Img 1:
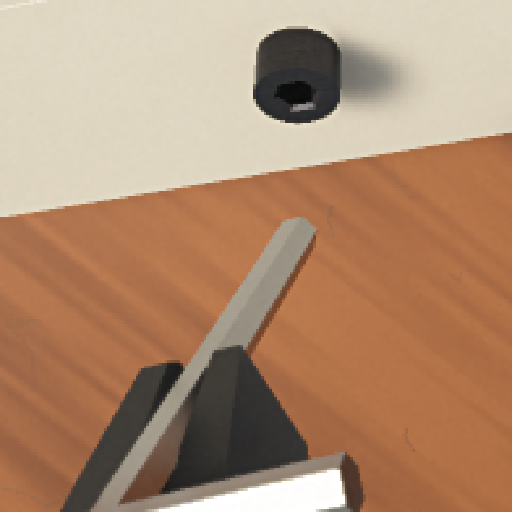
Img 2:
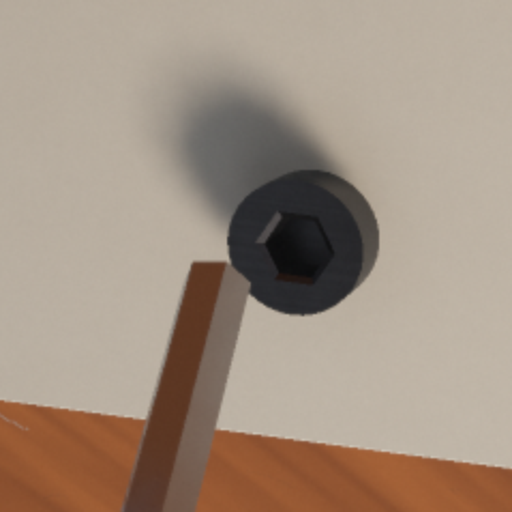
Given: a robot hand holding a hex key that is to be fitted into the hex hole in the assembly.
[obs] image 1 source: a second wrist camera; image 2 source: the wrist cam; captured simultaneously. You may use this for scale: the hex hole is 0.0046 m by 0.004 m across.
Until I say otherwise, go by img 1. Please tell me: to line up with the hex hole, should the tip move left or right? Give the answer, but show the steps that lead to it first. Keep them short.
Tip at (299, 233), hex hole at (296, 96)
Gap along the axis ≈ 17.8 mm
Pushed straight in, it lands at (304, 99)
Its miss has a component of 7.6 px right
Scale that way ≈ 9.05 px/mm
Offset = 7.6 / 9.05 = 0.8 mm
Answer: left
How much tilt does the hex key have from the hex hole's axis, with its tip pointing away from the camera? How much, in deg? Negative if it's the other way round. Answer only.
31
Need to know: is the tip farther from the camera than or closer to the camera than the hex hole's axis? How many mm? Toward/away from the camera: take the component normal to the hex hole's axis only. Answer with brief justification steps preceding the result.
Img 1: tip at (299, 233), hex hole at (296, 96)
Img 2: tip at (217, 280), hex hole at (295, 248)
Let g be the gap along the axis, d the offset away from img 1's camera, and s the offset to the right in img 1
s ≈ 0.8 mm
In img 1 it looks 14.0 mm out along the axis: 0.77 g + 0.64 d = 14.0
In img 2 it looks 5.0 mm out along the axis: 0.28 g - 0.82 d + 0.5 s = 5.0
Solving: g = 17.8 mm, d = 0.5 mm
Answer: 0.5 mm farther
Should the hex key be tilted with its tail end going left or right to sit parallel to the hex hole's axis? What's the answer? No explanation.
right
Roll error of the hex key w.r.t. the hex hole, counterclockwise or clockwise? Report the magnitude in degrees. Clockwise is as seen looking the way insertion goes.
9 degrees counterclockwise
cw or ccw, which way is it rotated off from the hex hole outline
ccw
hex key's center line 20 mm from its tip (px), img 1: (242, 324)
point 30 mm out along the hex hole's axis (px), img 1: (286, 335)
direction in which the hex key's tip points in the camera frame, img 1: [0.16, -0.26, 0.95]
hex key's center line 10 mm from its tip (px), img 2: (186, 400)
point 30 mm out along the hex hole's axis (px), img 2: (169, 332)
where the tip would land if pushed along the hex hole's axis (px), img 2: (286, 237)
